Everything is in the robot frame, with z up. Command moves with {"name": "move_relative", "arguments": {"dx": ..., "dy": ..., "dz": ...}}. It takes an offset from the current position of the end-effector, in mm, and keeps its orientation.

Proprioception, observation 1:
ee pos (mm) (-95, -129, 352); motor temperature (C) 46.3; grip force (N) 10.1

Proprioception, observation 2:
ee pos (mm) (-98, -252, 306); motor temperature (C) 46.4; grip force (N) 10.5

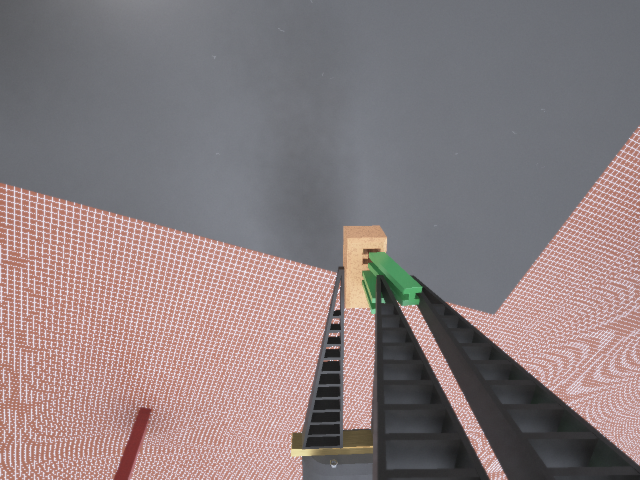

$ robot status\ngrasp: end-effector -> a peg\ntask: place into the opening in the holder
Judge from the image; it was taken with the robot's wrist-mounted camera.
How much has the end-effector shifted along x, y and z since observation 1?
(-3, -123, -46)

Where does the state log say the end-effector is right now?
(-98, -252, 306)
